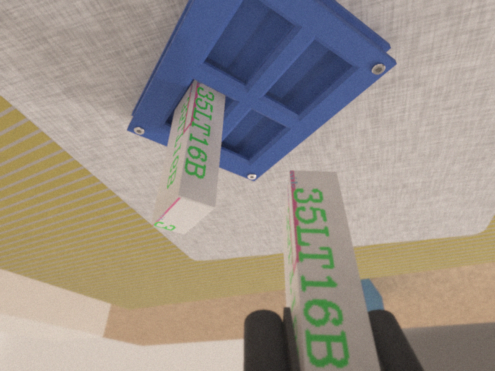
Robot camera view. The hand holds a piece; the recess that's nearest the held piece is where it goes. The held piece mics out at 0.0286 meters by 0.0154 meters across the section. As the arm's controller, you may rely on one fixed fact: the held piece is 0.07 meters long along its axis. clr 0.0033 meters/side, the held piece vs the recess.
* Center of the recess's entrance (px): (306, 84)
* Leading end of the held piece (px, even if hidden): (307, 198)
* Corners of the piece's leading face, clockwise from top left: (290, 170), (334, 171), (320, 223), (283, 221)
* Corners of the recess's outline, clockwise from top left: (315, 41), (353, 68), (299, 117), (263, 98)
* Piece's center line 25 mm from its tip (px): (314, 259)
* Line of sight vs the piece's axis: 49°
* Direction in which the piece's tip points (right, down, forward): [0.04, -0.72, 0.69]
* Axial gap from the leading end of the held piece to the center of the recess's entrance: 59 mm
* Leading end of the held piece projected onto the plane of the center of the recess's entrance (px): (297, 90)
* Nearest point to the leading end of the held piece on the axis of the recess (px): (318, 193)
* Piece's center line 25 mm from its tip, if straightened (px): (313, 265)
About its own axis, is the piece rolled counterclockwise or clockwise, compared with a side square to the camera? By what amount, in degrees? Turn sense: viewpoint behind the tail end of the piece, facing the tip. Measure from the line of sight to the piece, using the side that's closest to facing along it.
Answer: 12° clockwise
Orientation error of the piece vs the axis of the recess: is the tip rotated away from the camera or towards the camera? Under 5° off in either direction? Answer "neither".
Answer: Away
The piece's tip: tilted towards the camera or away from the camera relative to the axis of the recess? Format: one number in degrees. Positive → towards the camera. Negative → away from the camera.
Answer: -10
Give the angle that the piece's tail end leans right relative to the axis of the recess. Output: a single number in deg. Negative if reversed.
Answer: +1
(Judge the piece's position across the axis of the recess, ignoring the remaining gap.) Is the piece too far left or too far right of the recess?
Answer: left
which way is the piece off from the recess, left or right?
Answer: left
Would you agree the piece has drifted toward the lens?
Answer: No
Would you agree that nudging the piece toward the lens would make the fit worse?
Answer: No
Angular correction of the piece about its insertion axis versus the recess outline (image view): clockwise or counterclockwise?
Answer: clockwise
